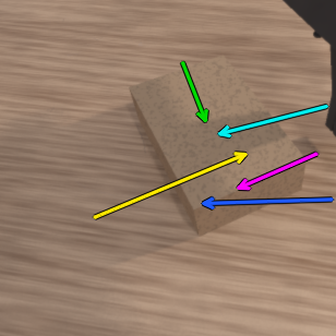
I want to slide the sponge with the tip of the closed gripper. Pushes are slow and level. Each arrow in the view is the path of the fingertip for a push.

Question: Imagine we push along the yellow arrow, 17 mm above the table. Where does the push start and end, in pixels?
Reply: From (95, 217) to (245, 154)

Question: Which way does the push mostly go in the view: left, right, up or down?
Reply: right

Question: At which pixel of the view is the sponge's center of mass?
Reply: (212, 137)

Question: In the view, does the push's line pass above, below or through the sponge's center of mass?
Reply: Below it

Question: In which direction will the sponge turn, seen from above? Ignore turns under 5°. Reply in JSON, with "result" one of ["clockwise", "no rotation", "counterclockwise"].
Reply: {"result": "counterclockwise"}
